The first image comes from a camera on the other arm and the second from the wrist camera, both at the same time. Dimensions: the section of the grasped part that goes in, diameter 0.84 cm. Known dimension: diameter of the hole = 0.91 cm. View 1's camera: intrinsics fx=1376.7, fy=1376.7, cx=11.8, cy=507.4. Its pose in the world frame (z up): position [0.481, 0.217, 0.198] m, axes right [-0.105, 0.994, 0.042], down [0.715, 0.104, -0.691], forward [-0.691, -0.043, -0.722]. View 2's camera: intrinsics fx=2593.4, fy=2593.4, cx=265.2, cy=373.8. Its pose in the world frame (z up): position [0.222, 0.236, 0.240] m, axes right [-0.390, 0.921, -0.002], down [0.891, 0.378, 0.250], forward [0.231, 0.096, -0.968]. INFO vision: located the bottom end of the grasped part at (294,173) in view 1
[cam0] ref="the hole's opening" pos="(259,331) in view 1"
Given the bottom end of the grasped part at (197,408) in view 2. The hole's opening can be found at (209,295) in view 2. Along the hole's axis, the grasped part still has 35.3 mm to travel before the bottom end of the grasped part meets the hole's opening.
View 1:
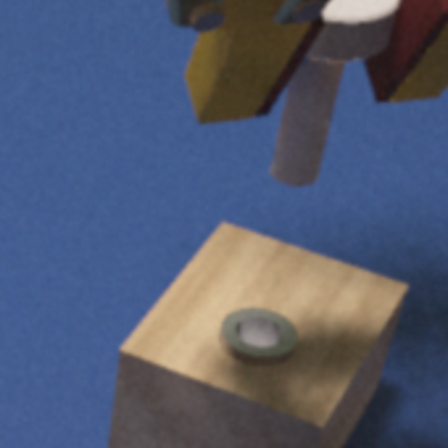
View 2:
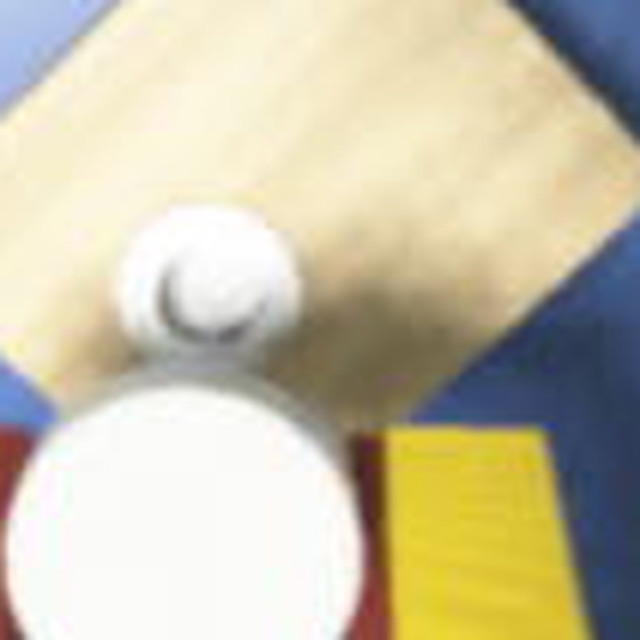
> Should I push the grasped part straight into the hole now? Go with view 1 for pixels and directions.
Yes. It's lined up and straight, so push it straight in.
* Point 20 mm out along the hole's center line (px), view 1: (278,245)
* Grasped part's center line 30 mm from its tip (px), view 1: (330,10)
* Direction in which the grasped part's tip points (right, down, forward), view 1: [-0.04, 0.69, 0.72]
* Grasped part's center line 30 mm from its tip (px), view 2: (185,543)
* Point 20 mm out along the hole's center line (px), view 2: (202,354)
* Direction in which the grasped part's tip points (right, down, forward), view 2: [0.00, -0.25, 0.97]
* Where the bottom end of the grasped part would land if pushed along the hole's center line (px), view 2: (209,296)
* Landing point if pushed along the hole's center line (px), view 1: (259,331)
